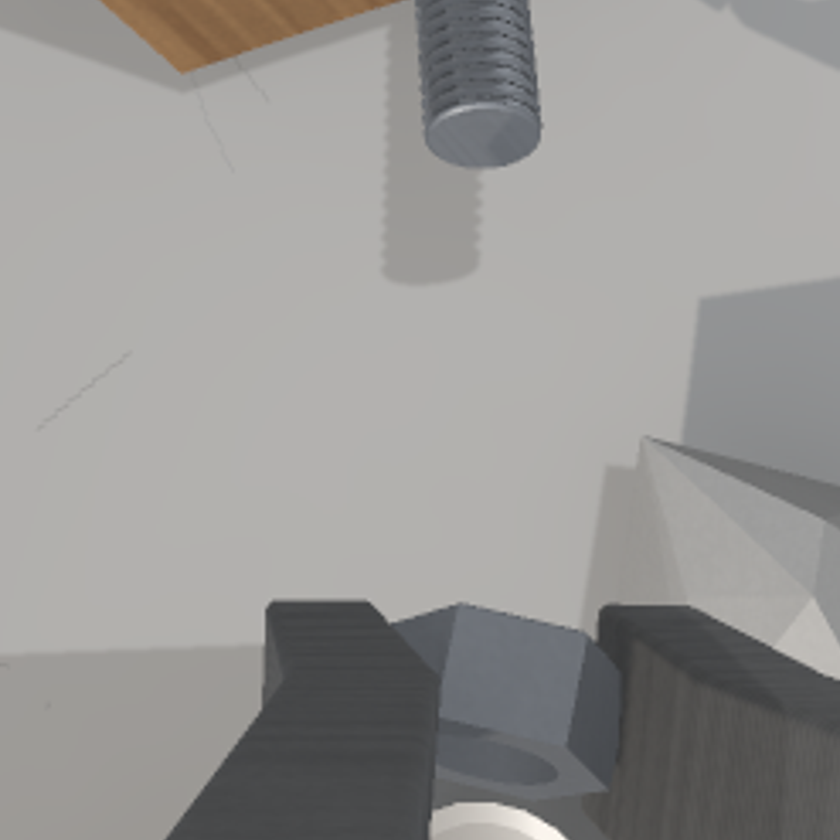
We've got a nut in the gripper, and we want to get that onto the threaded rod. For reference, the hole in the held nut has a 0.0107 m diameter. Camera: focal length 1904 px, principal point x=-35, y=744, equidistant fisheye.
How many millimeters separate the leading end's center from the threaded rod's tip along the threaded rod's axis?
44.0 mm
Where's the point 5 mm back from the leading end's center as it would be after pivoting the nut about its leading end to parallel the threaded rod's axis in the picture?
x=511, y=716
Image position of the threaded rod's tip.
x=483, y=139
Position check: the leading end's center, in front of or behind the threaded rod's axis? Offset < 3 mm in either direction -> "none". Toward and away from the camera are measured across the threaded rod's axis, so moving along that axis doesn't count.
none
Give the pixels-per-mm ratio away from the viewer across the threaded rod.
6.7
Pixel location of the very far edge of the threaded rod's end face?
x=486, y=170
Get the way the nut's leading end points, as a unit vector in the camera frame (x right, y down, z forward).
[0.27, -0.94, 0.21]
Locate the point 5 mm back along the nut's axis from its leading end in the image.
x=496, y=714
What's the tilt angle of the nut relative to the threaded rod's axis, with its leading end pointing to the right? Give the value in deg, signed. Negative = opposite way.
13
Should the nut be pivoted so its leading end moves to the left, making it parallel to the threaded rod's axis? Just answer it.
yes
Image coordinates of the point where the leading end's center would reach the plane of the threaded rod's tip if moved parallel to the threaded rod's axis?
x=483, y=141
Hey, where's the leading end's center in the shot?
x=509, y=650
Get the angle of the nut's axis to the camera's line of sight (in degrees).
71
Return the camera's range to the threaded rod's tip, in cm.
16.0 cm
